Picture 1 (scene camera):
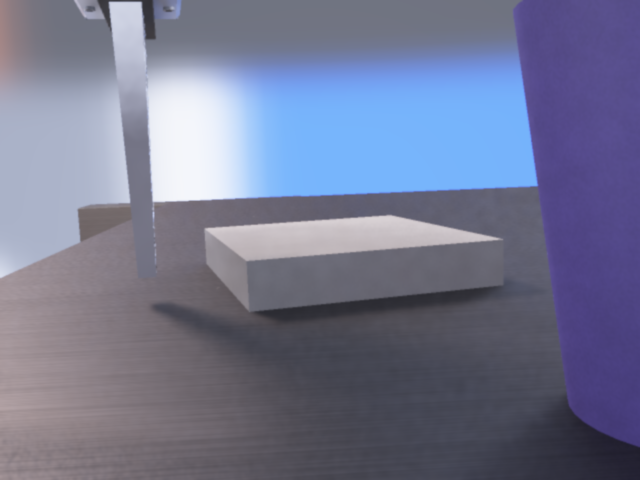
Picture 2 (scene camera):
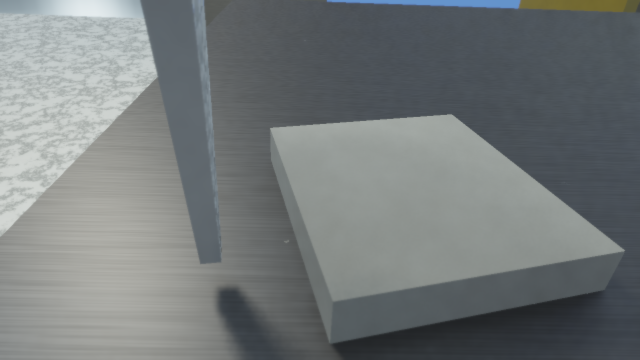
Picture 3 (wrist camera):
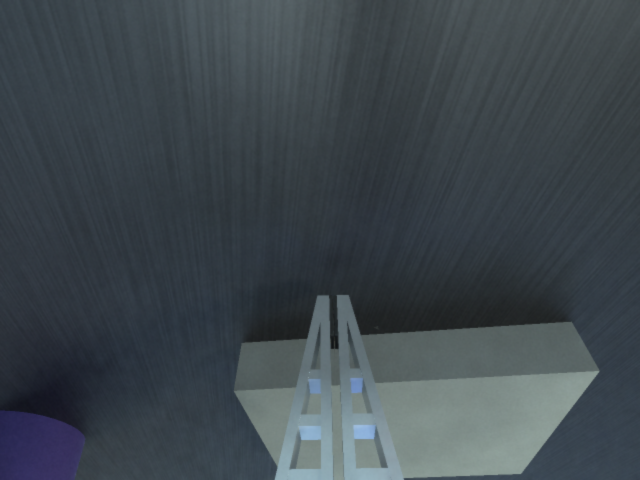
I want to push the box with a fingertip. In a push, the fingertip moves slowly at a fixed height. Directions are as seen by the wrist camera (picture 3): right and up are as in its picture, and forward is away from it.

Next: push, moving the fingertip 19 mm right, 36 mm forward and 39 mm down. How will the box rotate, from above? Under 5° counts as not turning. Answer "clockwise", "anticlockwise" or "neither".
neither

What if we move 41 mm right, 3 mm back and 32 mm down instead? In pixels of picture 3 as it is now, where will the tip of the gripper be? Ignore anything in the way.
[466, 408]
